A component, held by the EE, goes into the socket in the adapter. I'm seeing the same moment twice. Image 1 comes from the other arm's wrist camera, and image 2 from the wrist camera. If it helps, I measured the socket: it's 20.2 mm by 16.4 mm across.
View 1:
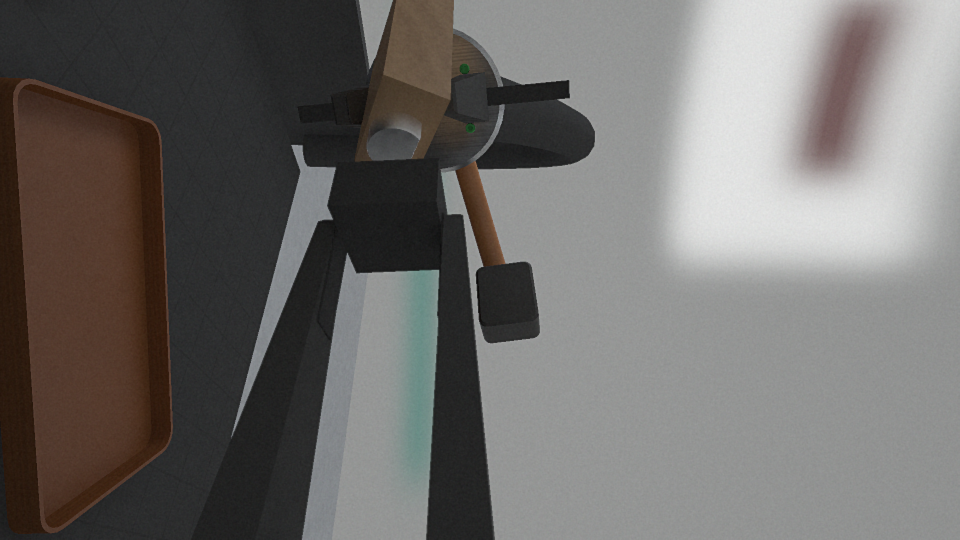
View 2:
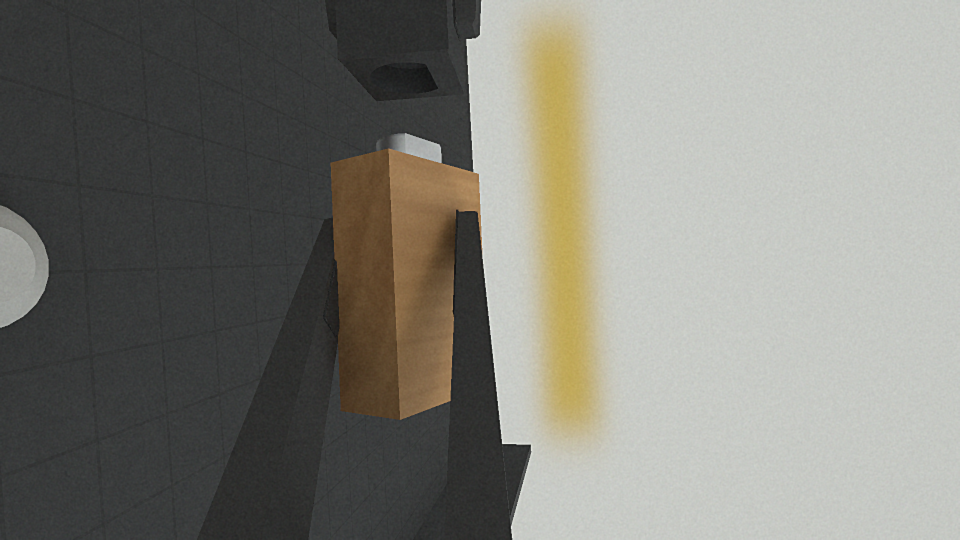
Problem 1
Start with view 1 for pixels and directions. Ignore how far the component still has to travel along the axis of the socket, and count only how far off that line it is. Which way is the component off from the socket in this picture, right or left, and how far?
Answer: Left, 2.3 mm
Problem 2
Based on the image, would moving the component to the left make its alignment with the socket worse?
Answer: Yes
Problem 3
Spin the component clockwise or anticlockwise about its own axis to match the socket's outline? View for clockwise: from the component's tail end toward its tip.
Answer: clockwise
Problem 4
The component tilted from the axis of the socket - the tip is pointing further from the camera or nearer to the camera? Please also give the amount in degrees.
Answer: 0°
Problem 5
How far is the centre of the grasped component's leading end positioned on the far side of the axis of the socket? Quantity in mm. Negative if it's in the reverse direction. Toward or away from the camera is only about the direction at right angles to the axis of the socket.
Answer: -2.6
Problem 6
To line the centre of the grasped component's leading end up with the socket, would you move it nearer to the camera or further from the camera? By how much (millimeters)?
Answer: further, 2.6 mm
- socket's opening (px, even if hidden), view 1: (398,196)
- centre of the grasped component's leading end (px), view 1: (396,151)
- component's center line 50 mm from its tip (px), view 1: (408,58)
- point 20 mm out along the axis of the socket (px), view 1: (404,150)
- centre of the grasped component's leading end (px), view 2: (409,142)
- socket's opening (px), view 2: (409,79)
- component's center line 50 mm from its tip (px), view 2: (417,327)
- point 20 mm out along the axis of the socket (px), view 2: (412,154)
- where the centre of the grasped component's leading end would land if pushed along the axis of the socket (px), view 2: (406,84)
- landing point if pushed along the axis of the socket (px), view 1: (391,189)
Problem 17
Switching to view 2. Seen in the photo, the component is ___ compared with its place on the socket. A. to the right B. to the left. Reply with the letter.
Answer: B
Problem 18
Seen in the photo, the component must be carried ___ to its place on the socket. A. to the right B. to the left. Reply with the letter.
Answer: A
